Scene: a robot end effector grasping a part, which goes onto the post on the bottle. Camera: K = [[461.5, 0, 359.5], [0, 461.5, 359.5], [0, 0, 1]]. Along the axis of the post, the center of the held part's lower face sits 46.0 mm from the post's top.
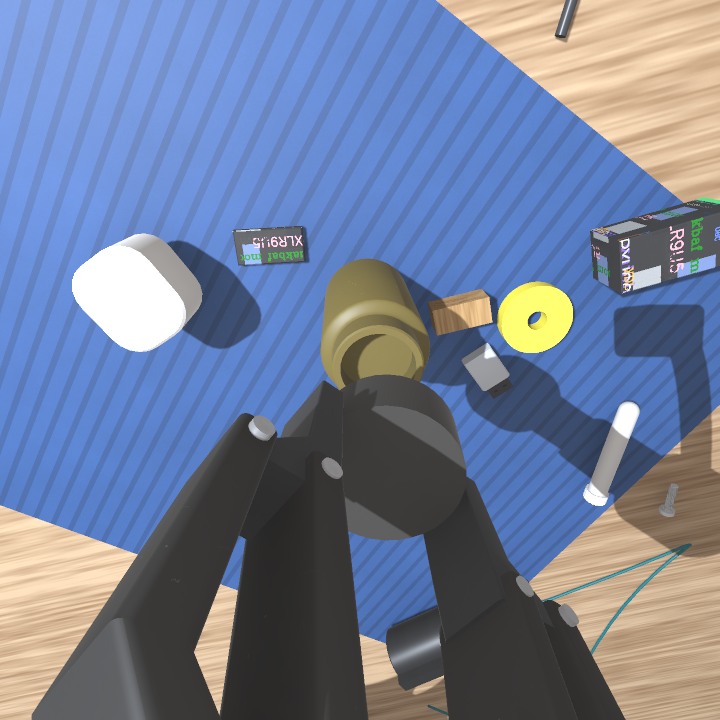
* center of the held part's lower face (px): (386, 437)
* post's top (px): (378, 369)
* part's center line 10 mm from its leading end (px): (386, 456)
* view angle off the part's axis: 31°
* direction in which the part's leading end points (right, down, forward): [0.07, -0.36, 0.93]
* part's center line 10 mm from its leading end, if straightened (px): (389, 458)
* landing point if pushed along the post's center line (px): (375, 368)
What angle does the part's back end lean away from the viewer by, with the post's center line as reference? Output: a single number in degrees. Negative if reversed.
-5
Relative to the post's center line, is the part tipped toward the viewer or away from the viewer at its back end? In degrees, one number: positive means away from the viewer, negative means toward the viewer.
-5
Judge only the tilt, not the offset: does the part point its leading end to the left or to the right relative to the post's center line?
right
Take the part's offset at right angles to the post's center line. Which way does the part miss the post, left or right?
left
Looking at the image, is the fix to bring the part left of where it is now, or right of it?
The fix is to bring it right.
